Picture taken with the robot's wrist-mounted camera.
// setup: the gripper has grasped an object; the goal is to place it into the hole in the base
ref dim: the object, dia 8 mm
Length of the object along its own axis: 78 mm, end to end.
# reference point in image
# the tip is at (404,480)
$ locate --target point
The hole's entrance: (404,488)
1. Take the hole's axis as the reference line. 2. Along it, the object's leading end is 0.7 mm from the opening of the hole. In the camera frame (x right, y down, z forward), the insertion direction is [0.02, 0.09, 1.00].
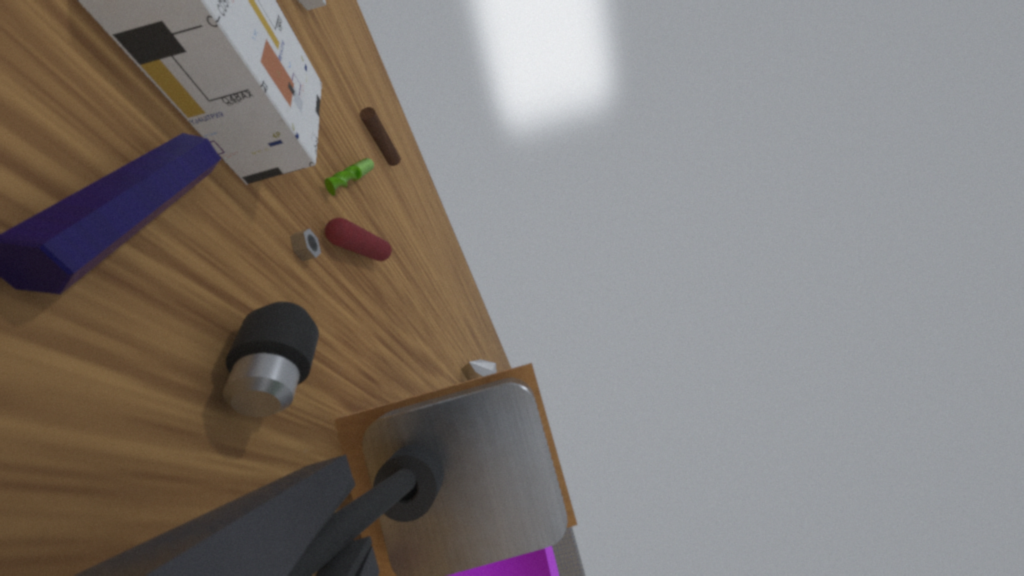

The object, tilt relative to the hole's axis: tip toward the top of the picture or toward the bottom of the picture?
Down
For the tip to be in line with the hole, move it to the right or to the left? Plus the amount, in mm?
Left, 0.3 mm
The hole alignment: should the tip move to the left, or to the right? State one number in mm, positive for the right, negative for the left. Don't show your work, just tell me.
-0.3
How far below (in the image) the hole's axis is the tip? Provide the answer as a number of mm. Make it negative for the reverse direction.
-3.2
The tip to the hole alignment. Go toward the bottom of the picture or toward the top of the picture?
Down
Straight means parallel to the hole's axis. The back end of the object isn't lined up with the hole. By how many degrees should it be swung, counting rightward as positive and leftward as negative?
+2°
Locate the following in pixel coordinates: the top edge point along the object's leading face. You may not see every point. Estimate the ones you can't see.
(405,468)
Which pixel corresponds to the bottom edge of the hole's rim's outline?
(404,501)
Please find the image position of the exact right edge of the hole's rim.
(417,488)
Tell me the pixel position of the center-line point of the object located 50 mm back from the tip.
(340,528)
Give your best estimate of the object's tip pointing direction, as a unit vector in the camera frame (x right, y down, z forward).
[0.06, 0.22, 0.97]
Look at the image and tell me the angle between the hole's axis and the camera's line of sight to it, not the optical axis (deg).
25 degrees
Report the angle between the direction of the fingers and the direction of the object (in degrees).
13 degrees
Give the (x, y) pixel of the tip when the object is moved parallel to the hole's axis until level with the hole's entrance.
(405,479)
